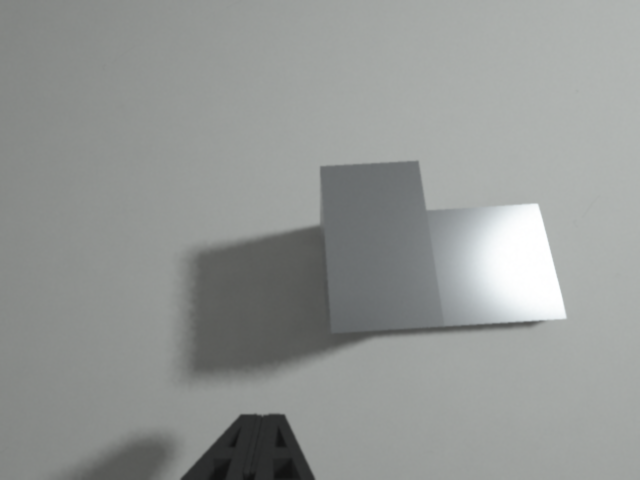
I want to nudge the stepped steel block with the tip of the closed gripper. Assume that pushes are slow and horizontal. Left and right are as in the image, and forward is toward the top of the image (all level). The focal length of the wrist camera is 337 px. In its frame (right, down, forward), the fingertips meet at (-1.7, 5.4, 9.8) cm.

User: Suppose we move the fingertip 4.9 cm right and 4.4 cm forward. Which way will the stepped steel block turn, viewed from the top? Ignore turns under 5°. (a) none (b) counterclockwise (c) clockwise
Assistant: a

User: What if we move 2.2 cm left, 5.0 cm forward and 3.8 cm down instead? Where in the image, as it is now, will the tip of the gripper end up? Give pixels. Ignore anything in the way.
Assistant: (232, 276)

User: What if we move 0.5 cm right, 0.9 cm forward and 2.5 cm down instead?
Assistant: (289, 380)

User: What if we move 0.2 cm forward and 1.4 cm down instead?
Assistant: (270, 409)

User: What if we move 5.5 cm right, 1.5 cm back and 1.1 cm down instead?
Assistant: (442, 469)

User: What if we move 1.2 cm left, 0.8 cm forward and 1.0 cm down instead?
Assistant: (233, 391)
